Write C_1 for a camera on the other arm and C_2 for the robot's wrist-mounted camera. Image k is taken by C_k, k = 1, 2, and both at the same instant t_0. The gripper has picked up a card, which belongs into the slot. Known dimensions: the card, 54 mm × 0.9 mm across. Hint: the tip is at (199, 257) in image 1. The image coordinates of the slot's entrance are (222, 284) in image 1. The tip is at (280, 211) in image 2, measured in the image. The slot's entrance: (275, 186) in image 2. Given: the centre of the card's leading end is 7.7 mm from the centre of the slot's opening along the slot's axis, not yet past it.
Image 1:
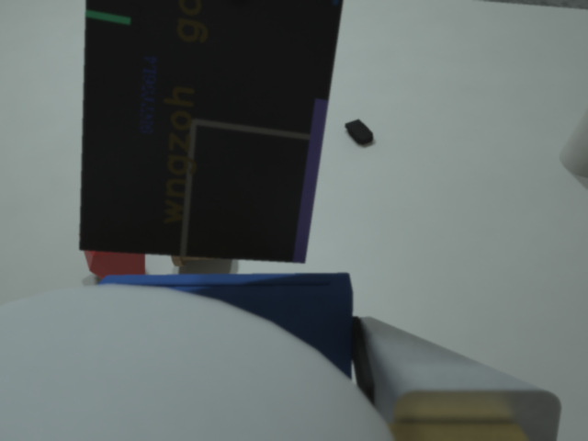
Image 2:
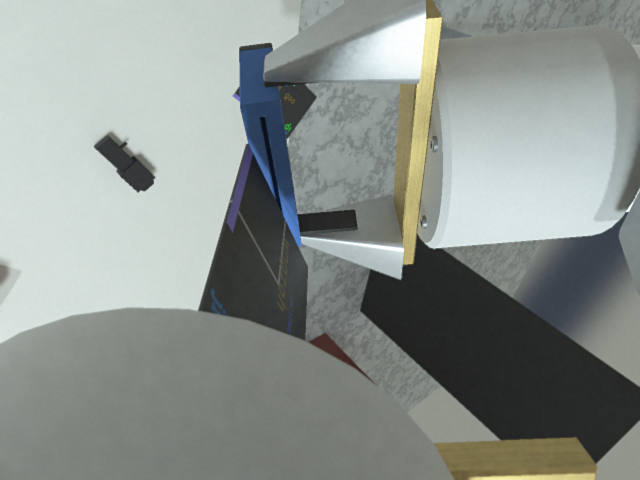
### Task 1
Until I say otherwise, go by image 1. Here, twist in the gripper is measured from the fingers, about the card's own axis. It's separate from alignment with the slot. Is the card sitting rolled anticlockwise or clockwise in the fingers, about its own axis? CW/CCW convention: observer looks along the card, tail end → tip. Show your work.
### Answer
Across its tip, its midline runs from (86, 250) to (299, 263)
Square in the fingers, that would run from (96, 243) to (302, 271)
So it's rolled about 14° anticlockwise
=> Anticlockwise

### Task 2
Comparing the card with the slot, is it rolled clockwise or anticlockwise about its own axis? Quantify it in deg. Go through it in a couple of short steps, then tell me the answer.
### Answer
Across its tip, its midline runs from (86, 250) to (299, 263)
Matched to the slot, that would run from (96, 243) to (302, 271)
So it's rolled about 14° anticlockwise
=> Anticlockwise, 14°

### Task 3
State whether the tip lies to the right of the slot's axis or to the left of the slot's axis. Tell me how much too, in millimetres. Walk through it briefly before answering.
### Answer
Tip at (199, 257), slot at (222, 284)
Gap along the axis ≈ 7.7 mm
Pushed straight in, it lands at (202, 285)
Its miss has a component of 19.8 px to the left
Scale that way ≈ 4.06 px/mm
Offset = 19.8 / 4.06 = 4.9 mm
=> Left, 4.9 mm

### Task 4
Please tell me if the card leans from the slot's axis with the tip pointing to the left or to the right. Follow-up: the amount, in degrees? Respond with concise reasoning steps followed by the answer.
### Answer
Tip at (199, 257)
50 mm back along its center line: (218, 42)
If it were straight, that would be at (174, 35)
The difference has a component of 43.5 px to the right
At about 4.77 px/mm, that's 43.5 / 4.77 = 9.1 mm
Its tail end leans asin(9.1 / 50) = 10° that way, so its tip points to the left
=> Left, 10°

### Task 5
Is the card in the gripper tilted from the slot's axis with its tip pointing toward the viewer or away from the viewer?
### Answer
Toward
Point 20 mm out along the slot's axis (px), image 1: (214, 208)
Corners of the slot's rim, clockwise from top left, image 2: (260, 120), (265, 119), (287, 237), (283, 238)
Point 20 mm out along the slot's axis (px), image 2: (279, 227)
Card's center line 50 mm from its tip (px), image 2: (266, 322)
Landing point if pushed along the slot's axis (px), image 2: (278, 196)

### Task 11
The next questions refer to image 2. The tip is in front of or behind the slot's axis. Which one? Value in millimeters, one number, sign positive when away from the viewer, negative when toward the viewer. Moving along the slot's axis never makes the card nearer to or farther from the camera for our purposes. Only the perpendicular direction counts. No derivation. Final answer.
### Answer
4.9

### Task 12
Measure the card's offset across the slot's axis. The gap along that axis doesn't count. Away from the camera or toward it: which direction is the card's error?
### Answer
Away from the camera.

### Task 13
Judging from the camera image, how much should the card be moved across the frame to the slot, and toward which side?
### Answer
0.8 mm toward the left

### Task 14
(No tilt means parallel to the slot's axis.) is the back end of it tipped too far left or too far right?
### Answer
left
